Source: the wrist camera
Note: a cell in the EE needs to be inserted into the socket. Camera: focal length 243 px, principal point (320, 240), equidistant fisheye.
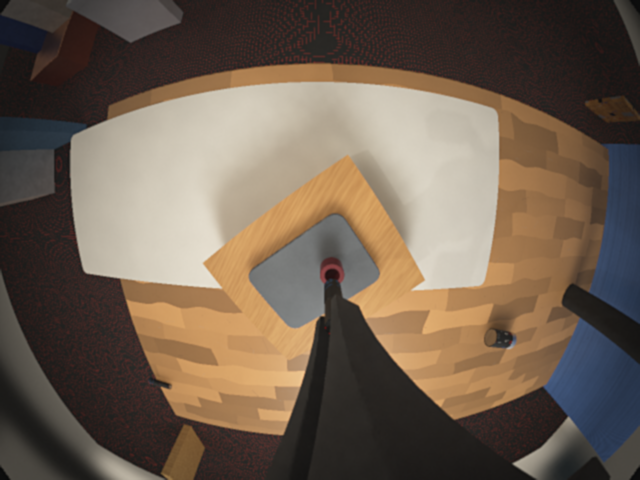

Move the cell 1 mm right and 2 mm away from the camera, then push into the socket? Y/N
Yes. It's already straight, so go ahead.
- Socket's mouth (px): (332, 275)
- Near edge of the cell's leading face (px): (331, 278)
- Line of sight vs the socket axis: 23°
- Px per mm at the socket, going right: 1.4
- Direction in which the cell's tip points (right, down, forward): [0.00, -0.24, 0.97]
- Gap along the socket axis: 21 mm
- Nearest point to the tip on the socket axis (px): (333, 288)
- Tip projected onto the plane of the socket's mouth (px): (331, 273)
